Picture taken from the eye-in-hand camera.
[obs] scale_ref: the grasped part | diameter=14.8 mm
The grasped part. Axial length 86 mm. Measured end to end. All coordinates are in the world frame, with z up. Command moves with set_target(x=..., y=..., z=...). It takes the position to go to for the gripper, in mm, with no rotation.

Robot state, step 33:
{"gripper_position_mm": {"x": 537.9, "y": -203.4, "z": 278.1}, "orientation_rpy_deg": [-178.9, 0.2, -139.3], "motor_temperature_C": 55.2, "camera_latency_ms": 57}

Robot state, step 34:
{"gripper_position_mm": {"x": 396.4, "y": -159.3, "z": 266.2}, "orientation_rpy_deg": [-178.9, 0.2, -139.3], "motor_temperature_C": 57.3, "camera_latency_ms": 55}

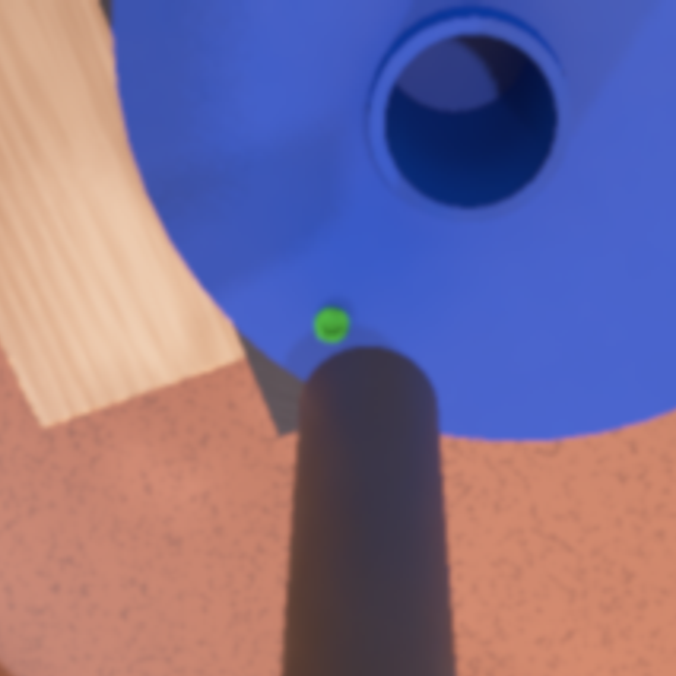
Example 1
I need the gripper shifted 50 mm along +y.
set_target(x=396.4, y=-109.3, z=266.2)
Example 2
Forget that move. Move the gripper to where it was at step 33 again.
set_target(x=537.9, y=-203.4, z=278.1)
